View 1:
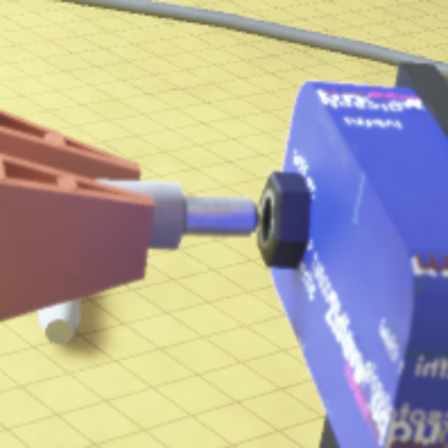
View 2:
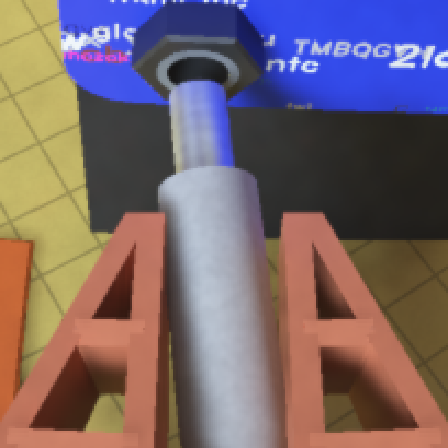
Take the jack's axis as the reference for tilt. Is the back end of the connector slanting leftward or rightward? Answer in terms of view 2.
It slants rightward.

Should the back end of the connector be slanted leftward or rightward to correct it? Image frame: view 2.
It should be slanted leftward.

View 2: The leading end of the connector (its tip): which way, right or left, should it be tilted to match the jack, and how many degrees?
Right, 6°
